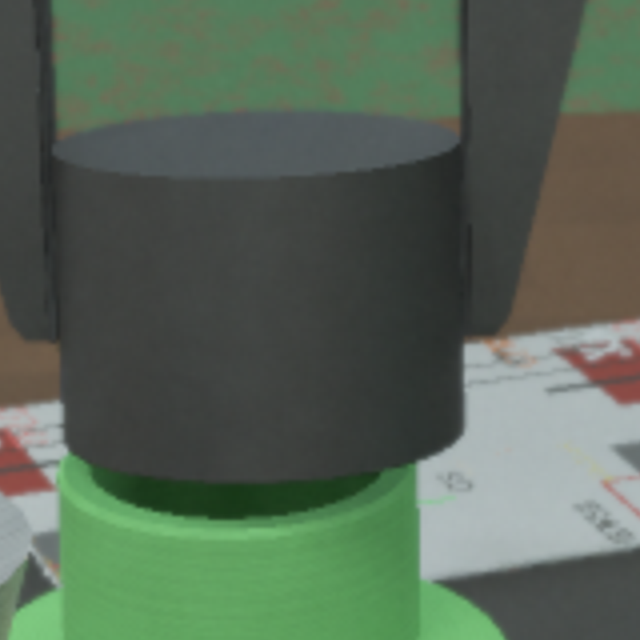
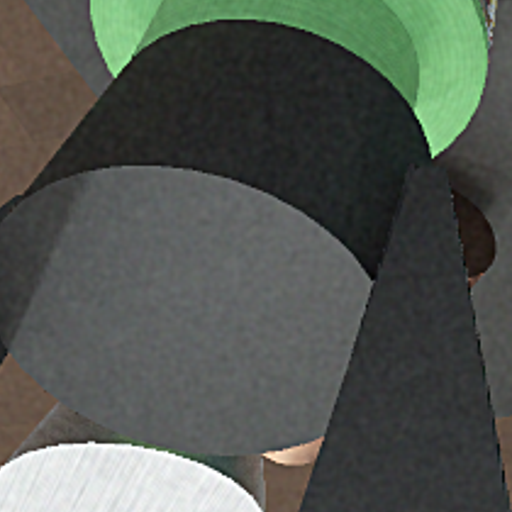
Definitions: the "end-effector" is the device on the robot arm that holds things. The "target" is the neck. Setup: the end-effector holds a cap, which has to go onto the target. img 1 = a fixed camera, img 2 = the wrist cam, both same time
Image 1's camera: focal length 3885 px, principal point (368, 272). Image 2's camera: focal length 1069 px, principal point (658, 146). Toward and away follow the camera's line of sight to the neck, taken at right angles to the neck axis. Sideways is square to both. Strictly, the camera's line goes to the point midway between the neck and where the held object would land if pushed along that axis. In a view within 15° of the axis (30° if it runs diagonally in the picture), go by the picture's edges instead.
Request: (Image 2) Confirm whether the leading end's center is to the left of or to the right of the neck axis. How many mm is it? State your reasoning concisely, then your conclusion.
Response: Leading end at (272, 160), neck at (257, 151)
Gap along the axis ≈ 2.6 mm
Pushed straight on, it lands at (277, 146)
Its miss has a component of 16.9 px to the right
Scale that way ≈ 8.8 px/mm
Offset = 16.9 / 8.8 = 1.9 mm
Answer: 1.9 mm right

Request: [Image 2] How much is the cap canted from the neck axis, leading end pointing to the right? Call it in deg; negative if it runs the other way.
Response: 4

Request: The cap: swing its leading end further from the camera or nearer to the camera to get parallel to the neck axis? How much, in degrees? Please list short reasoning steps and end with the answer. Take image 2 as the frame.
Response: If it were straight, the cap would be seen about 45° from end-on
It's seen about 39° from end-on
Its rear end leans 45 - 39 = 6° nearer to the camera, so its leading end points further from the camera
Answer: 6° nearer

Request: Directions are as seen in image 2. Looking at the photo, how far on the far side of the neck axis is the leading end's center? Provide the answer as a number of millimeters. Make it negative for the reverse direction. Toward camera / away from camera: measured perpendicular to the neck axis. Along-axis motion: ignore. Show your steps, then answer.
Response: Image 2: leading end at (272, 160), neck at (257, 151)
Image 1: leading end at (264, 434), neck at (237, 462)
Let g be the gap along the axis, d the offset away from image 2's camera, and s the offset to the right in image 2
s ≈ 1.9 mm
In image 2 it looks 0.6 mm out along the axis: 0.7 g + 0.71 d - 0.01 s = 0.6
In image 1 it looks 2.5 mm out along the axis: 0.93 g - 0.31 d - 0.21 s = 2.5
Solving: g = 2.6 mm, d = -1.7 mm
Answer: -1.7
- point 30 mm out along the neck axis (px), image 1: (229, 157)
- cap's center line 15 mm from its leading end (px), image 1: (259, 278)
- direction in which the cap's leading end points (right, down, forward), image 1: [0.02, 0.98, 0.20]
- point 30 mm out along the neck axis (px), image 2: (185, 352)
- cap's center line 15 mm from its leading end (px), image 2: (233, 241)
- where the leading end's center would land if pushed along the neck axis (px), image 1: (264, 459)
